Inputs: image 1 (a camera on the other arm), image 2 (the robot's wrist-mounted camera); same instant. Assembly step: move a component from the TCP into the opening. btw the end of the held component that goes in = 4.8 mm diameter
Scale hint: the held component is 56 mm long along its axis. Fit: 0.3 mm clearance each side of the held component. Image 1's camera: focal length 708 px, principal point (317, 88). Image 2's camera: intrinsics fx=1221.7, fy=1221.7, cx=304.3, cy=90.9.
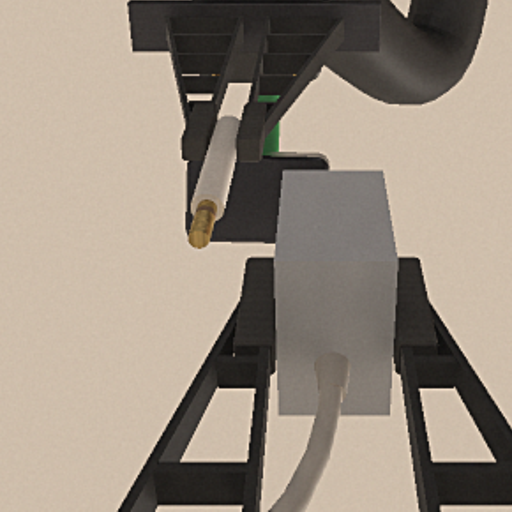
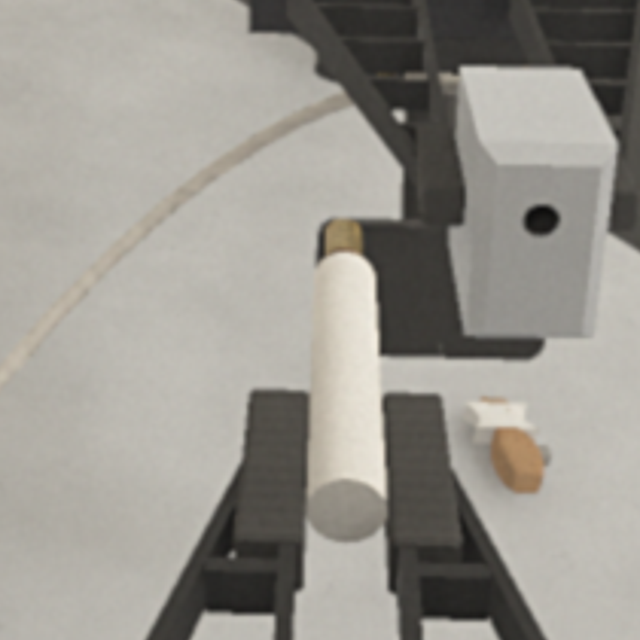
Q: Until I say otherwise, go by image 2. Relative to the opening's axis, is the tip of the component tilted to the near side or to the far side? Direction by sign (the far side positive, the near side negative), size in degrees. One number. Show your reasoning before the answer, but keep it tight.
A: Tip at (343, 232)
50 mm back along its center line: (346, 471)
If it were straight, that would be at (346, 471)
The difference has a component of 0.0 px to the far side
At about 7.99 px/mm, that's 0.0 / 7.99 = 0.0 mm
Its back end leans asin(0.0 / 50) = 0° that way
Answer: 0
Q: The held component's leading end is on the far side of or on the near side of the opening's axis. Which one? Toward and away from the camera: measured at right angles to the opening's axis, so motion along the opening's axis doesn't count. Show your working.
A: Tip at (343, 232), opening at (541, 220)
Gap along the axis ≈ 5.6 mm
Pushed straight in, it lands at (343, 213)
Its miss has a component of 38.1 px to the near side
Scale that way ≈ 6.15 px/mm
Offset = 38.1 / 6.15 = 6.2 mm
Answer: Near side
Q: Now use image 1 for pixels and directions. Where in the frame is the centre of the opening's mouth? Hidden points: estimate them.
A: (330, 254)
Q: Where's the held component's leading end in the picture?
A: (198, 239)
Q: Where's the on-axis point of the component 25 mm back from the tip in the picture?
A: (214, 181)
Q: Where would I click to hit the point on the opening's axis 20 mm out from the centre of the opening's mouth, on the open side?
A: (329, 203)
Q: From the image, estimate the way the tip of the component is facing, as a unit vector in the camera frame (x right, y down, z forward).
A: [0.00, 0.39, -0.92]
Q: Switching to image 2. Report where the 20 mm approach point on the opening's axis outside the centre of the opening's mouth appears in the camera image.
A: (565, 294)
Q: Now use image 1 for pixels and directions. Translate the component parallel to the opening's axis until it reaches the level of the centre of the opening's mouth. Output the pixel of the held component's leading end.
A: (194, 255)
